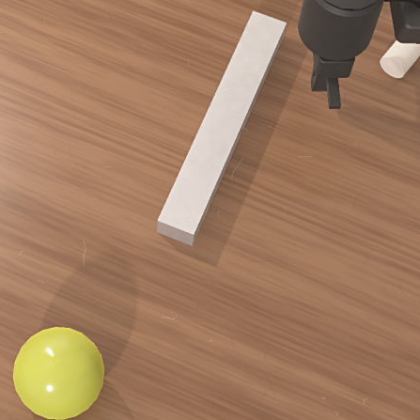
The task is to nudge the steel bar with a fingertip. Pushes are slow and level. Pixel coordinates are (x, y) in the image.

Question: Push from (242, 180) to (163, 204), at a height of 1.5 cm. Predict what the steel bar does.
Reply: It slides, and turns clockwise by about 15° (seen from above).
